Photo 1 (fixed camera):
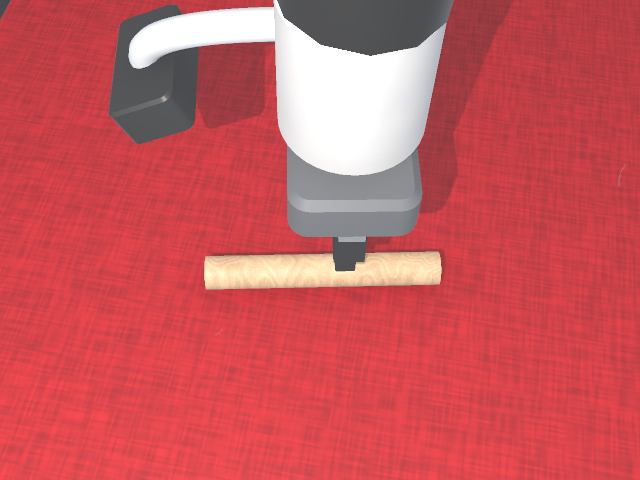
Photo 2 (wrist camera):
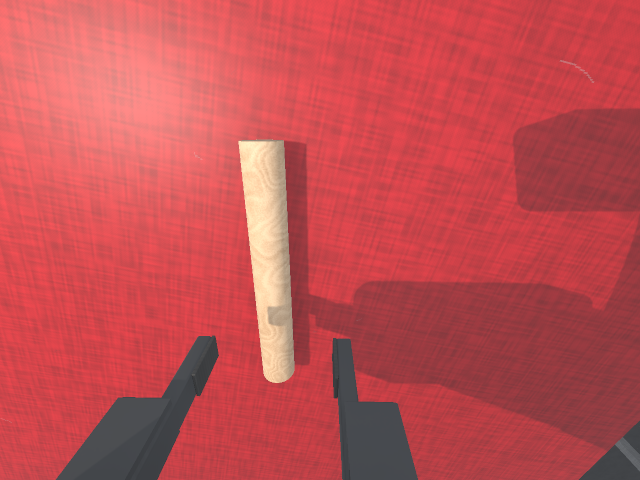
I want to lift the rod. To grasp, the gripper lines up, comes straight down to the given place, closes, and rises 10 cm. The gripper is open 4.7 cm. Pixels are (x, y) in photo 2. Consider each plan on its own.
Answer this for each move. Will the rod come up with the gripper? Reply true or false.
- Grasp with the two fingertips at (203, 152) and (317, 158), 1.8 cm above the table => false
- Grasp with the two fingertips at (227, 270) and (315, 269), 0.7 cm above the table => true
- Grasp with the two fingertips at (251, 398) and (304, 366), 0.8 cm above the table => false
